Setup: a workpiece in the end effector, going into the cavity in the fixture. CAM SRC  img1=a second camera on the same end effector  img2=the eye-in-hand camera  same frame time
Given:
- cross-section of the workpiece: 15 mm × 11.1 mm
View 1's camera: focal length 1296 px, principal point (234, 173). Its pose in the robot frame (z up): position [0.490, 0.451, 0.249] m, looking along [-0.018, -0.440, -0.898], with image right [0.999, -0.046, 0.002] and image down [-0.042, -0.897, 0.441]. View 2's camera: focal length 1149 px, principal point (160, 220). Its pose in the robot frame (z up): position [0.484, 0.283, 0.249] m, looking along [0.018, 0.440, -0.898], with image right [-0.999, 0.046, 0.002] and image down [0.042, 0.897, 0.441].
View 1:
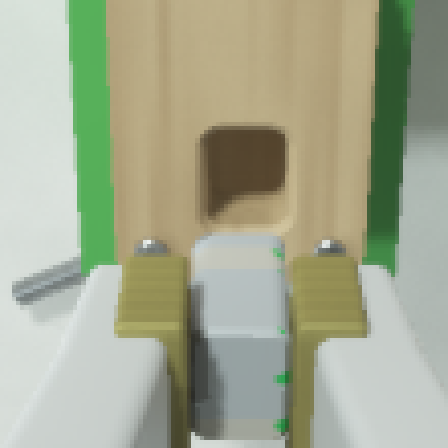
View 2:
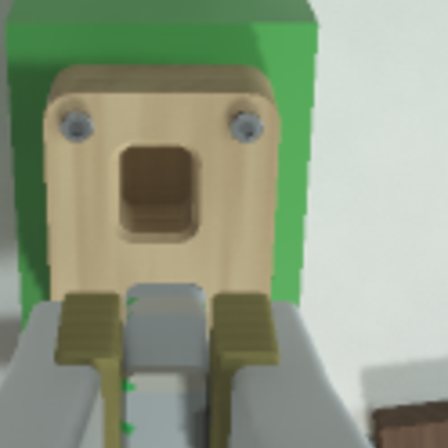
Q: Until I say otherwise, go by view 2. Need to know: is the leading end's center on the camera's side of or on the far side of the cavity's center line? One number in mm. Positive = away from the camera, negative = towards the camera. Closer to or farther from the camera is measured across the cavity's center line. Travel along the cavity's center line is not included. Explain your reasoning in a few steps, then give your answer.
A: View 2: leading end at (165, 326), cavity at (155, 193)
View 1: leading end at (239, 283), cavity at (247, 182)
Let g be the gap along the axis, d the offset away from view 2's camera, and s the offset to the right in view 2
s ≈ 1.4 mm
In view 2 it looks 18.9 mm out along the axis: 0.42 g + 0.91 d - 0.01 s = 18.9
In view 1 it looks 12.6 mm out along the axis: 0.45 g - 0.89 d - 0.02 s = 12.6
Solving: g = 36.2 mm, d = 4.1 mm
Final answer: 4.1
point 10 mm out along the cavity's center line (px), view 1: (247, 213)
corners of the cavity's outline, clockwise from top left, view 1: (205, 132), (289, 132), (287, 230), (205, 229)
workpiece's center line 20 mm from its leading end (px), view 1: (240, 377)
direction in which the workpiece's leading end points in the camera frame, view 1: [0.00, -0.44, 0.90]
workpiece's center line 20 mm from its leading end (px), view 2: (165, 409)
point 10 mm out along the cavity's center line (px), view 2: (155, 219)
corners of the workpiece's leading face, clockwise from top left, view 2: (130, 284), (200, 285), (198, 366), (131, 366)
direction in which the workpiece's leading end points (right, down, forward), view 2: [0.00, -0.44, 0.90]
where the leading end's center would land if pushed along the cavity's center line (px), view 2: (163, 215)
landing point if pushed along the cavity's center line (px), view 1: (237, 158)
